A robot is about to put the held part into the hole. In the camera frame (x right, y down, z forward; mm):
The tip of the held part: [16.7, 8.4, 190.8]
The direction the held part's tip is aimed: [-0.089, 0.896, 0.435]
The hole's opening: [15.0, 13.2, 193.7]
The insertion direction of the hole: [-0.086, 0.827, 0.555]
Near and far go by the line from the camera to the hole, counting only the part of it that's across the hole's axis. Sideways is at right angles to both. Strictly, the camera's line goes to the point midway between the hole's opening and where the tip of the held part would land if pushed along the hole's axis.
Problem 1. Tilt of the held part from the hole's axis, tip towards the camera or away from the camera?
towards
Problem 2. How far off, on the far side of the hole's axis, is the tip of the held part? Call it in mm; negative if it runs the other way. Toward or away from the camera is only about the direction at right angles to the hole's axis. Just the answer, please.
0.5
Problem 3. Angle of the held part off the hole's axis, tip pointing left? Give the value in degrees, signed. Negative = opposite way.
-1
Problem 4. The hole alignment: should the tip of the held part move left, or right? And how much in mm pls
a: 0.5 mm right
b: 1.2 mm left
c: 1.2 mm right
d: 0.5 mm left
b
